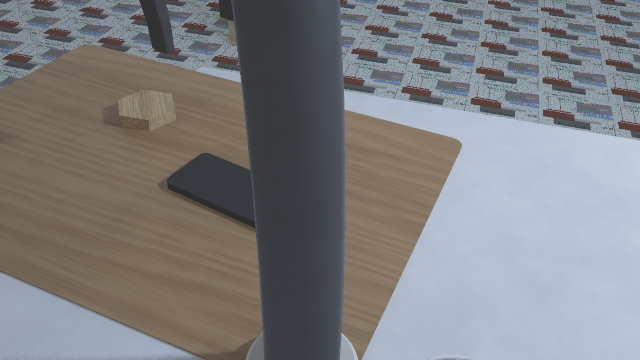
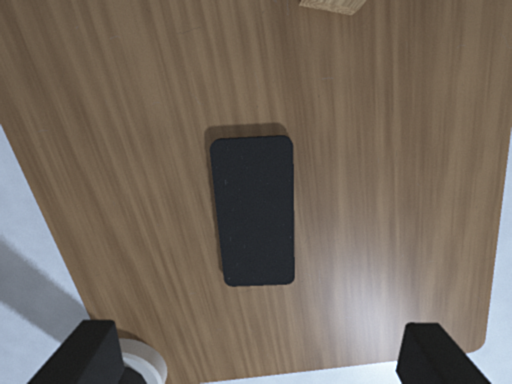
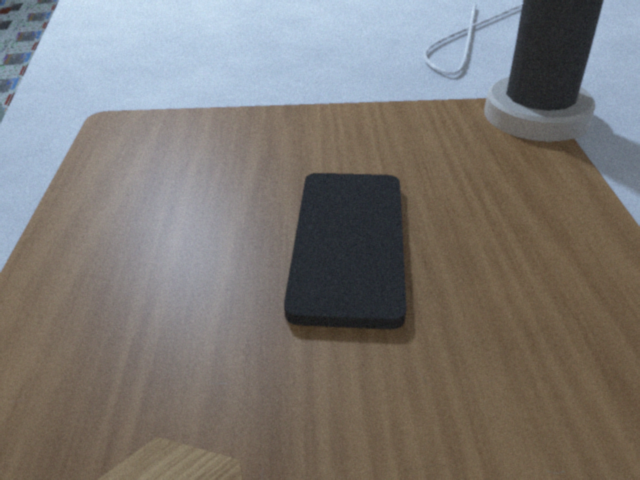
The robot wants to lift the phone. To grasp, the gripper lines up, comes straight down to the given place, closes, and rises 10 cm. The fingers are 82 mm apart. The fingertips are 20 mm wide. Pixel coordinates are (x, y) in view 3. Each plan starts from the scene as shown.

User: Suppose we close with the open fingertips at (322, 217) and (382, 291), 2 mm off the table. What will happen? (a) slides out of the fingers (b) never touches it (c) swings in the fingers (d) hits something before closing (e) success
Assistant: d

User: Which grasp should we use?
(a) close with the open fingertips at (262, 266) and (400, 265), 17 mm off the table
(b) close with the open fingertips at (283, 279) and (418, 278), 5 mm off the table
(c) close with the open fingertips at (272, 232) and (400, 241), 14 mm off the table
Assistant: (b)

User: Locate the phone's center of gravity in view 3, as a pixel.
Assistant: (348, 240)

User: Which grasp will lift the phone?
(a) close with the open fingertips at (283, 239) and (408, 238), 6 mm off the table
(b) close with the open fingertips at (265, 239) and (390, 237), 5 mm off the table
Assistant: (a)
